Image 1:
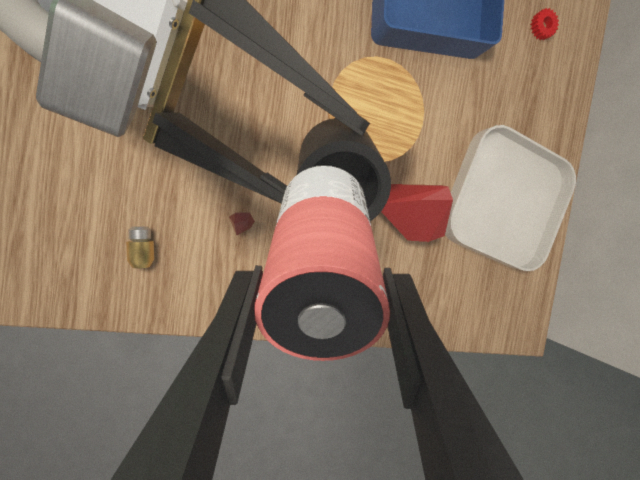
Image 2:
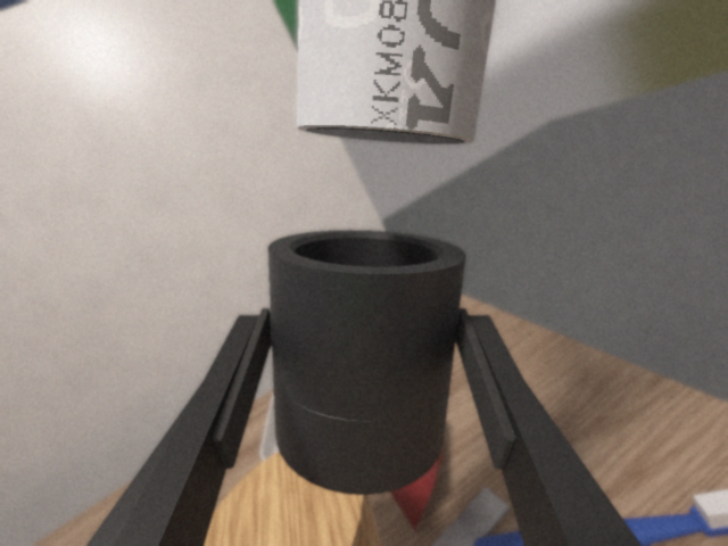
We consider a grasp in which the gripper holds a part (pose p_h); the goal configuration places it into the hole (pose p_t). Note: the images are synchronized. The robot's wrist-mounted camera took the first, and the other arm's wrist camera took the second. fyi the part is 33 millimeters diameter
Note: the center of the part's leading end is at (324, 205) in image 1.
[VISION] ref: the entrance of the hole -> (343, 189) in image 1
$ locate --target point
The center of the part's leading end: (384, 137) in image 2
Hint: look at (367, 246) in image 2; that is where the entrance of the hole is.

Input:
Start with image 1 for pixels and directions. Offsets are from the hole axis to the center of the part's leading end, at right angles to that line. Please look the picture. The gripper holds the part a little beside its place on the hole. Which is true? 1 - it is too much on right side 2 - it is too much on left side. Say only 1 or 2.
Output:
2

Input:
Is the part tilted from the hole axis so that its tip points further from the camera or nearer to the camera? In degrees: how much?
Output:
Nearer, 1°

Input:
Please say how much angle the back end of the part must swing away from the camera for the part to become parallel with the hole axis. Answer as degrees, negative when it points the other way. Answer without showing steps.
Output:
-1

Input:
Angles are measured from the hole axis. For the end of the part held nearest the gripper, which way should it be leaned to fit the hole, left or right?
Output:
right

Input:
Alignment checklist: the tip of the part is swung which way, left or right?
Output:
right

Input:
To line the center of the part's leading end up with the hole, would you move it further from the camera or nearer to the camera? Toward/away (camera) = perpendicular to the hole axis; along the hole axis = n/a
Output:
Further

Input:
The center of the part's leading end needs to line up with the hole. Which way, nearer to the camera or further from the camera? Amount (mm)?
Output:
Further, 4.3 mm
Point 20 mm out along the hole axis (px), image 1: (346, 208)
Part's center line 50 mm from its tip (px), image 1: (322, 288)
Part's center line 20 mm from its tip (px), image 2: (395, 15)
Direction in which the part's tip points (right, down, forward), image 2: [-0.07, 0.95, 0.30]
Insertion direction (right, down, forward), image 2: [-0.04, 0.96, 0.29]
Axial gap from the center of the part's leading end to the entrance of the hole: 23.3 mm
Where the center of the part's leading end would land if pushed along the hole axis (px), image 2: (378, 256)
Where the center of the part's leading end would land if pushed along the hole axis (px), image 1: (322, 183)

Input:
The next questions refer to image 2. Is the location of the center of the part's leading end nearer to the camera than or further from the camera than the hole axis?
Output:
Nearer

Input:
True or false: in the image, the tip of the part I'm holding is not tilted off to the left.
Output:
False
